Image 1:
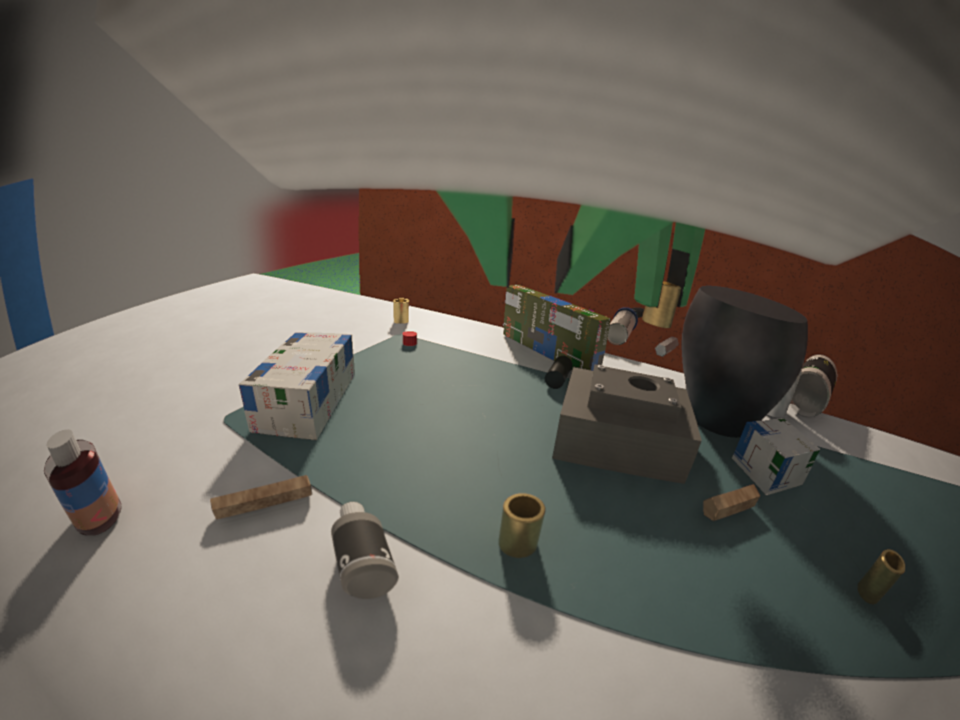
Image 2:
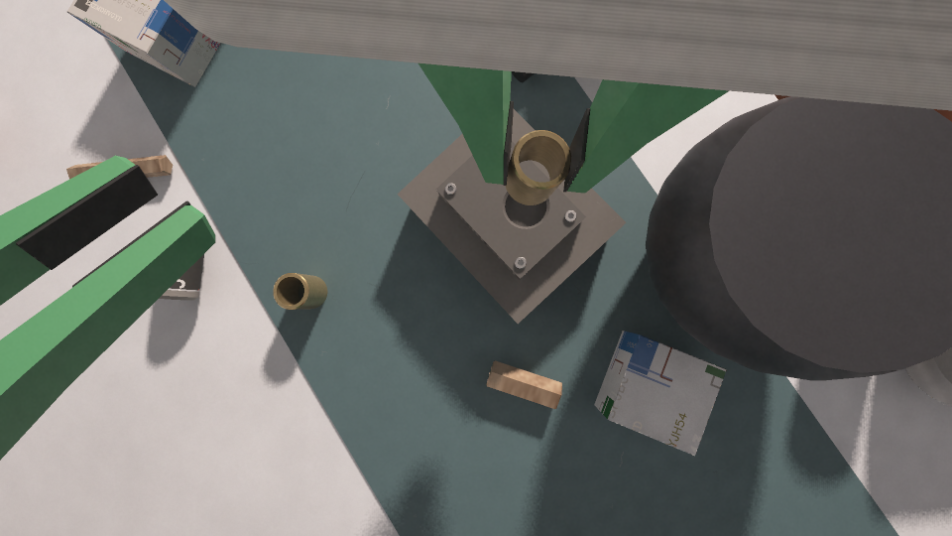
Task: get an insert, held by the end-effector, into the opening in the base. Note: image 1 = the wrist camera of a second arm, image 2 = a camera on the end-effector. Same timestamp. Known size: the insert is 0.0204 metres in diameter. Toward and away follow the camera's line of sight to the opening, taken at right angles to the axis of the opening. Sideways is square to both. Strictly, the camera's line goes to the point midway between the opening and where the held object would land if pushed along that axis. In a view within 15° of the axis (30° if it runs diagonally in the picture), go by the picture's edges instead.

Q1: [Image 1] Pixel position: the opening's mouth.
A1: (644, 383)

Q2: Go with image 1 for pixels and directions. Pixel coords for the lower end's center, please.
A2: (656, 322)

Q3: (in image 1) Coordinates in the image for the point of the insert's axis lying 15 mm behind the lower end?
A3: (662, 301)

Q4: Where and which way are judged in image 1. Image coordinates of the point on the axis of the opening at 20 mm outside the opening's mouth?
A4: (650, 357)

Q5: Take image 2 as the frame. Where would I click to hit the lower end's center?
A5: (530, 179)

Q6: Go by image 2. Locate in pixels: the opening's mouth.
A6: (525, 205)

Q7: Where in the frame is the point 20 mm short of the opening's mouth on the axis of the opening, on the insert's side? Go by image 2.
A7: (528, 196)

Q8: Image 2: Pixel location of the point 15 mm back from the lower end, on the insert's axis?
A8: (536, 169)

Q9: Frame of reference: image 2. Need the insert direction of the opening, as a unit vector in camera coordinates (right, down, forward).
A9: [0.06, 0.08, 1.00]

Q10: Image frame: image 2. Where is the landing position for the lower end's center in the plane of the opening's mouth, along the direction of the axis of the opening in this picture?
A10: (524, 204)

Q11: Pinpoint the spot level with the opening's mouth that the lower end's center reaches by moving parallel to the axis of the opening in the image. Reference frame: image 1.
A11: (642, 383)

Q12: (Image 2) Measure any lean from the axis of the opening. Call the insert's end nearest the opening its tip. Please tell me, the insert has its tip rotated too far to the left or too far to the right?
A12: Too far to the left.

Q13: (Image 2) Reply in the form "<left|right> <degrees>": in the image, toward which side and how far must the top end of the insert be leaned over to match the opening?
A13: left 5

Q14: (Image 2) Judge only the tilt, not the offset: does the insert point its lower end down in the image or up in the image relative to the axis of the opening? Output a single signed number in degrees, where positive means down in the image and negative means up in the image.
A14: -1
